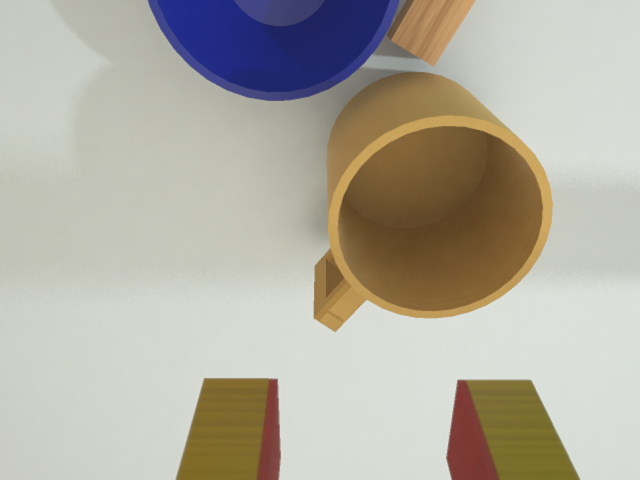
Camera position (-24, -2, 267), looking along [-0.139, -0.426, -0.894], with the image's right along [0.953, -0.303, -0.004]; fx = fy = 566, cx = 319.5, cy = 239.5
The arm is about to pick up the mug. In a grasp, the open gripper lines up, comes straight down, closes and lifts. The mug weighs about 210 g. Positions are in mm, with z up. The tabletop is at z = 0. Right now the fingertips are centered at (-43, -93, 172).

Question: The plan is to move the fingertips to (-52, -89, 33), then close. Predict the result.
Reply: It's held firmly, and lifts cleanly.

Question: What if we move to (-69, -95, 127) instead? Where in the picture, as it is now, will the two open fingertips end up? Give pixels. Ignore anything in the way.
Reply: (211, 332) and (337, 333)

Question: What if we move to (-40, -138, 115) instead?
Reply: (342, 388) and (452, 389)
